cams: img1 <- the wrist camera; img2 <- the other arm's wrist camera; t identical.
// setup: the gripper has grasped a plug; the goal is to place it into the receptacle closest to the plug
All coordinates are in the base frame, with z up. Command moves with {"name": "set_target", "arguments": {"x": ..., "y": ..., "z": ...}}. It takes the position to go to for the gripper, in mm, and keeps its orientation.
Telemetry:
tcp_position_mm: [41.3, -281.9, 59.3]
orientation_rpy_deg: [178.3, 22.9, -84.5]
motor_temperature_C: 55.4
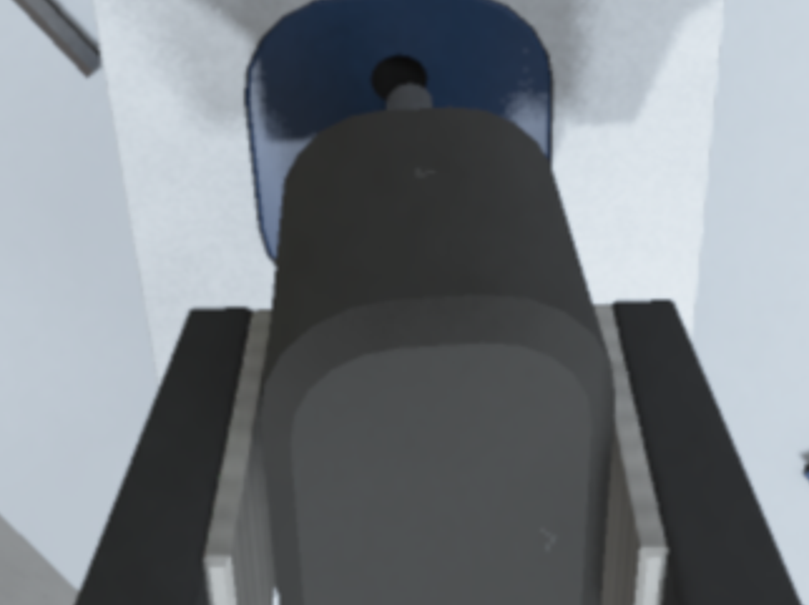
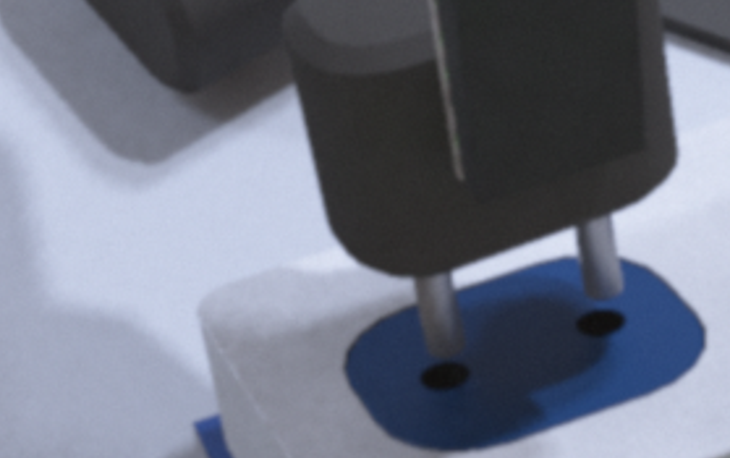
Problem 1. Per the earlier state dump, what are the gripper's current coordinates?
[41.3, -281.9, 59.3]

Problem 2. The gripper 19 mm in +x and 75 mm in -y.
{"name": "set_target", "arguments": {"x": 60.3, "y": -356.9, "z": 59.3}}
